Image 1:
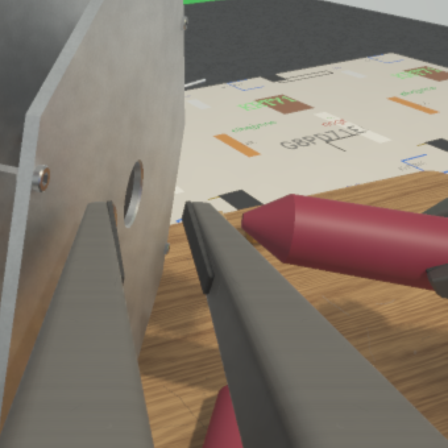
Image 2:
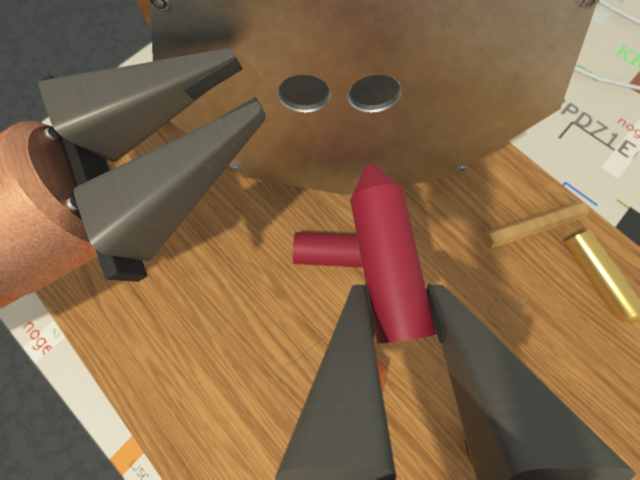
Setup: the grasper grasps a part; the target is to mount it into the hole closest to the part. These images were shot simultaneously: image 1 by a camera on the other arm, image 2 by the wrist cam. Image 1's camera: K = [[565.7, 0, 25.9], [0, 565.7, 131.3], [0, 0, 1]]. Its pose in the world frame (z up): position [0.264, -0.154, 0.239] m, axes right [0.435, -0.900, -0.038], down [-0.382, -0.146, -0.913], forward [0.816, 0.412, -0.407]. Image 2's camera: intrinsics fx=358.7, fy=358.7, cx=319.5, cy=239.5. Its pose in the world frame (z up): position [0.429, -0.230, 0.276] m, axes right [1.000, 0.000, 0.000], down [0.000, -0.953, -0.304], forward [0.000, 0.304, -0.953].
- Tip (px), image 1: (242, 220)
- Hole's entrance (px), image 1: (134, 193)
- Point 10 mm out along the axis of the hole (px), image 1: (159, 198)
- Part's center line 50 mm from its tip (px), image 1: (397, 246)
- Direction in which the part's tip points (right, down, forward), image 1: [-0.96, -0.14, 0.26]
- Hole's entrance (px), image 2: (374, 94)
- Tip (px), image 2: (370, 166)
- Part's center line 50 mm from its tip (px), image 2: (391, 269)
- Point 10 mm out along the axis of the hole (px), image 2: (375, 111)
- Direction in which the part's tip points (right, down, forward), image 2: [-0.16, -0.96, 0.24]
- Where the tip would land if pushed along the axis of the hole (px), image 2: (366, 94)
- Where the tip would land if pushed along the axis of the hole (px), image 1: (131, 198)

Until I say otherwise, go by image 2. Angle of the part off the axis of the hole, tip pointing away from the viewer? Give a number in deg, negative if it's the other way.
-4.9

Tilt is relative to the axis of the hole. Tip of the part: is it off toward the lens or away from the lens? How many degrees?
Toward the lens, 4.9°

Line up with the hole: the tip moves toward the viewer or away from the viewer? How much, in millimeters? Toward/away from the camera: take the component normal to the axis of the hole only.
Away, 1 mm

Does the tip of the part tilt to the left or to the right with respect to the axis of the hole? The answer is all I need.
Left

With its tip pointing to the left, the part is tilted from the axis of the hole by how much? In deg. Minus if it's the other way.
8.2

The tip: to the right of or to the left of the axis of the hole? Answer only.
Left

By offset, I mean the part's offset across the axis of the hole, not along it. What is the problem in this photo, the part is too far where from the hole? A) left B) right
A
